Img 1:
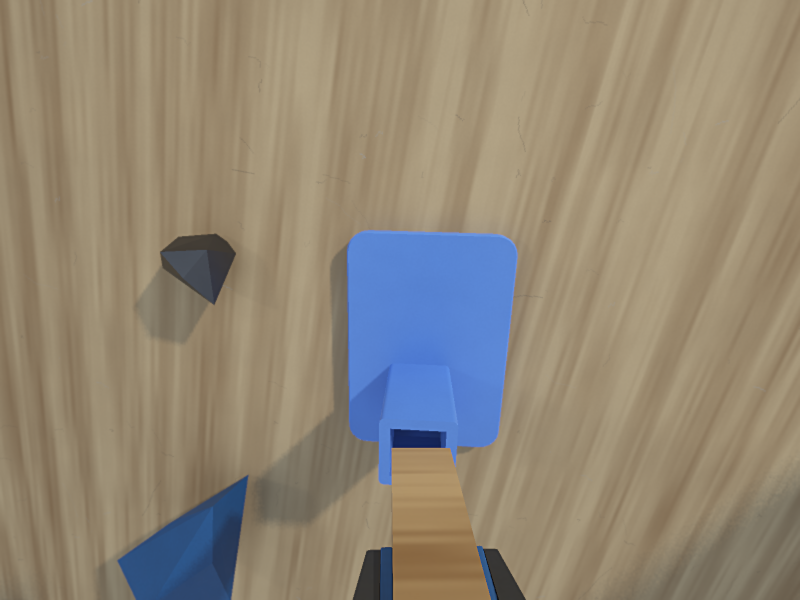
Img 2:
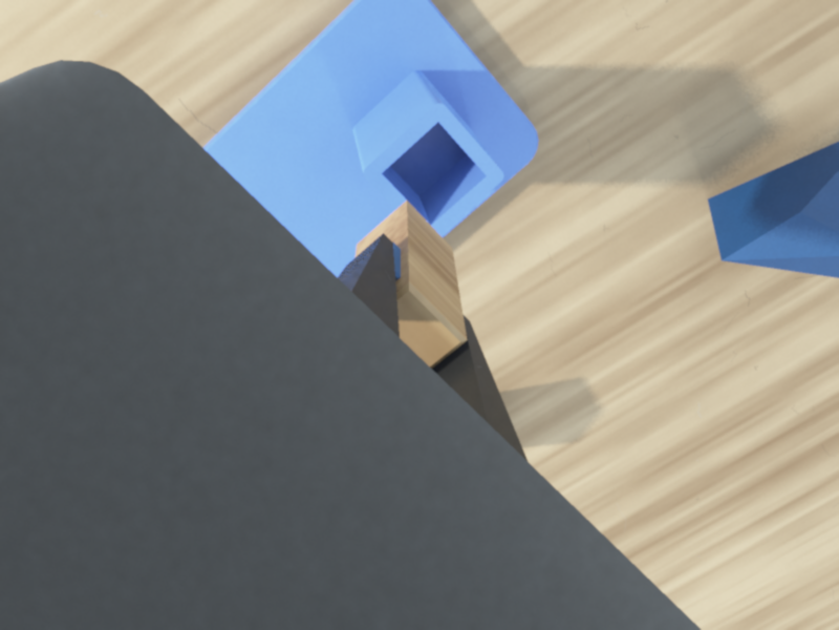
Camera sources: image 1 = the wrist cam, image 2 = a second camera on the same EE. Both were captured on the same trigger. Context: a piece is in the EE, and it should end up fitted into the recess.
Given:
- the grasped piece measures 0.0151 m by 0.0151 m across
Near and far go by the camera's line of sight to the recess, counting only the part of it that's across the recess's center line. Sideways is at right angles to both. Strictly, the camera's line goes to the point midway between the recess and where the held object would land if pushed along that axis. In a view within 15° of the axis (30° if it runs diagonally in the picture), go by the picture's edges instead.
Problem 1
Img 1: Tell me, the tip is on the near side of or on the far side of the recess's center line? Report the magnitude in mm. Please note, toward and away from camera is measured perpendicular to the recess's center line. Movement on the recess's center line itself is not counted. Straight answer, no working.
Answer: 13 mm to the near side
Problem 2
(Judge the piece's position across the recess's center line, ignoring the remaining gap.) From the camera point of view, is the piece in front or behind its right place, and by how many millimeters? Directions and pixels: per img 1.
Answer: In front, 13 mm
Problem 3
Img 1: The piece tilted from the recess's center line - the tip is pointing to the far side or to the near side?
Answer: far side
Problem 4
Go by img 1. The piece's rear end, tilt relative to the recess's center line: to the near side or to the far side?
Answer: near side
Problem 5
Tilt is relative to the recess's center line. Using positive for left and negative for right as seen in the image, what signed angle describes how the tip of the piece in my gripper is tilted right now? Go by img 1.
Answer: 5°
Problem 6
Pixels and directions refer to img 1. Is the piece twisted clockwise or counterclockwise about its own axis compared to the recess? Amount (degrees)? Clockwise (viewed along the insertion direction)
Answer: 1° counterclockwise
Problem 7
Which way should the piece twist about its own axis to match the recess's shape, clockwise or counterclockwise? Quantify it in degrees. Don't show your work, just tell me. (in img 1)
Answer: 1° clockwise
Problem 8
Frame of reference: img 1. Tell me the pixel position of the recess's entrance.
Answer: x=417, y=454
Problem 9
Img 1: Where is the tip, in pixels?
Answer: x=420, y=471
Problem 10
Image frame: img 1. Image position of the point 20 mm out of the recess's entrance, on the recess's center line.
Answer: x=416, y=500
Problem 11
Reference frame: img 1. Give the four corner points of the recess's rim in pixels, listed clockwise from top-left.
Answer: x=390, y=428, x=446, y=431, x=443, y=479, x=389, y=475
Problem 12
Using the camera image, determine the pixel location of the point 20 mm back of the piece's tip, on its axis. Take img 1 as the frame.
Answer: x=427, y=532
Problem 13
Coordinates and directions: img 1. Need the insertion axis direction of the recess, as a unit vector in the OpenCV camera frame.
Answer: [0.05, -0.27, 0.96]
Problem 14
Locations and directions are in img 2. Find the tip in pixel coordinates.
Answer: x=404, y=244
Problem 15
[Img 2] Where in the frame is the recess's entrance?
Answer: x=434, y=174
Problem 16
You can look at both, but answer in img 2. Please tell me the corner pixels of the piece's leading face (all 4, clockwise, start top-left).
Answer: x=362, y=242, x=406, y=204, x=446, y=246, x=402, y=283
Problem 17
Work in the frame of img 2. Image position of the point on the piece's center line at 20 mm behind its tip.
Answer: x=405, y=280
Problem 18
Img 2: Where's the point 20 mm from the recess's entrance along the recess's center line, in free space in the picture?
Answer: x=447, y=201
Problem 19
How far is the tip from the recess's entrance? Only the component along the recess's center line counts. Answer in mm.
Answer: 24 mm
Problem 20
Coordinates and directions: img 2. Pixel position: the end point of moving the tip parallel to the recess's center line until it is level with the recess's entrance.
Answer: x=393, y=209
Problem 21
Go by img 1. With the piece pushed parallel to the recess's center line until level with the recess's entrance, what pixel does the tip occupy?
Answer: x=420, y=419
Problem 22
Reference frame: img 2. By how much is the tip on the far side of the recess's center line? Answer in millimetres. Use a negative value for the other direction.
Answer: 4
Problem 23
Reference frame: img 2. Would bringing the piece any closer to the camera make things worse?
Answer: No
